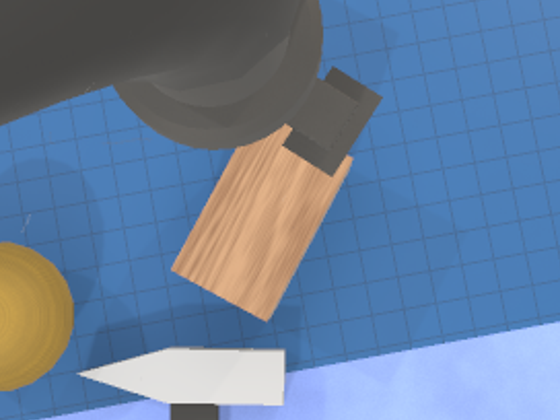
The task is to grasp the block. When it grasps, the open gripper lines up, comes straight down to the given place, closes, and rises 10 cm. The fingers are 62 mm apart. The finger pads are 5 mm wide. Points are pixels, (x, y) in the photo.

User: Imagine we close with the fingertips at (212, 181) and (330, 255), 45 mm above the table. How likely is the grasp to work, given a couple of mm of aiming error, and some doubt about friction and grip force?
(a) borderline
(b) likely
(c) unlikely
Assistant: b
